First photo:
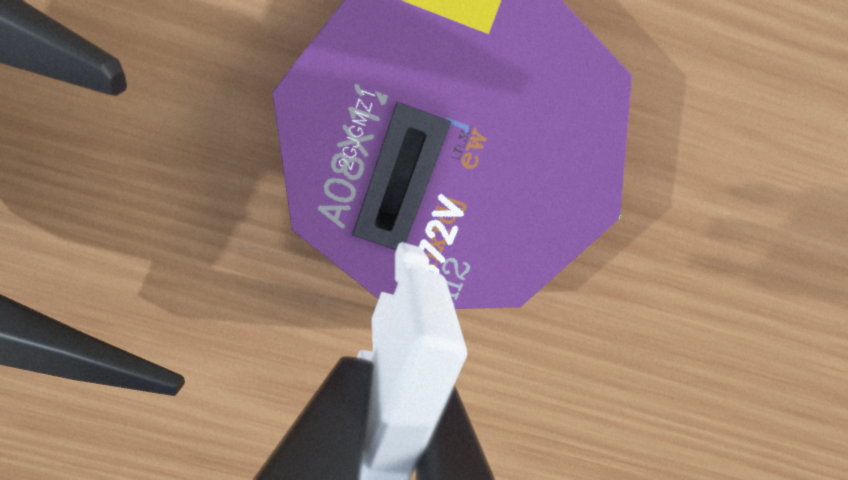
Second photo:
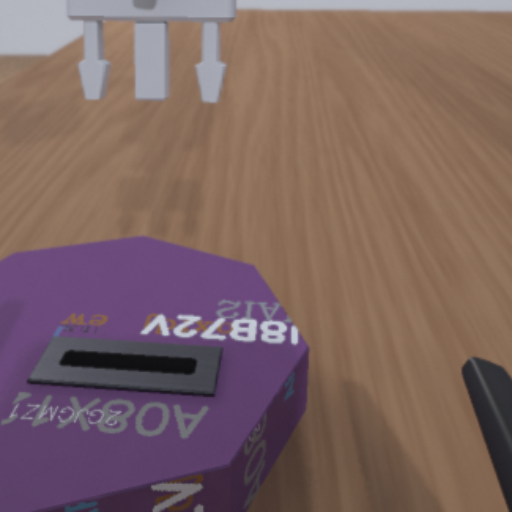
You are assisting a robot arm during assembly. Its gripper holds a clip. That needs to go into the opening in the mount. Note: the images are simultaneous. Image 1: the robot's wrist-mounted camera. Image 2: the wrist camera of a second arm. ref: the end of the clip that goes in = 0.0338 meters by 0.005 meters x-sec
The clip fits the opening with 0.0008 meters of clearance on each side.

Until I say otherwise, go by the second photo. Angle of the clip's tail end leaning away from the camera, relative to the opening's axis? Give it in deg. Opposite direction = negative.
7.8

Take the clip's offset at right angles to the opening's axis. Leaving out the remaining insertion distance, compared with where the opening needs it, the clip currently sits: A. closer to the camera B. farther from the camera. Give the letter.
B

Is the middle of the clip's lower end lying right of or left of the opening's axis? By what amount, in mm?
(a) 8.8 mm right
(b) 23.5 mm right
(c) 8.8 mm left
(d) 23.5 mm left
a

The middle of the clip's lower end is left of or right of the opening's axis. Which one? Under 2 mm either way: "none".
Right

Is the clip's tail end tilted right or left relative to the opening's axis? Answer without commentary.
Right
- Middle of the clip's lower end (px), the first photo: [387, 307]
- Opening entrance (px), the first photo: [399, 181]
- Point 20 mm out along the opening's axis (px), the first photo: [394, 199]
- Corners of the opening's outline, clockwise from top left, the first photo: [407, 126], [427, 133], [391, 232], [373, 226]
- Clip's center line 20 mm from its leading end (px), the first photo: [392, 363]
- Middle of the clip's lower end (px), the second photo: [152, 99]
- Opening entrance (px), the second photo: [128, 362]
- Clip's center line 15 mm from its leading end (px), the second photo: [152, 33]
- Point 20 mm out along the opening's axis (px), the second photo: [124, 294]
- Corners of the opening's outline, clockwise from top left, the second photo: [66, 349], [198, 358], [194, 375], [57, 365]
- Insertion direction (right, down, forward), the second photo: [0.00, 0.95, 0.31]
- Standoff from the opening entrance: 68.6 mm
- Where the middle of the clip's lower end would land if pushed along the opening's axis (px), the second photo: [162, 351]
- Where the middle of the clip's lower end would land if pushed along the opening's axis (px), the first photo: [406, 207]

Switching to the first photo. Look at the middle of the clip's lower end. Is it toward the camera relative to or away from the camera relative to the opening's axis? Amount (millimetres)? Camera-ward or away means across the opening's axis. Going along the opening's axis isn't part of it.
8.3 mm away

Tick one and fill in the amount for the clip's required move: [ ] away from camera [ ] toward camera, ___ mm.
Toward camera, 8.3 mm

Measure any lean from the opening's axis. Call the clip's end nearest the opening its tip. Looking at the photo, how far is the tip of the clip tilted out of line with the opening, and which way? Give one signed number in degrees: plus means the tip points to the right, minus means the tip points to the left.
-8.0°
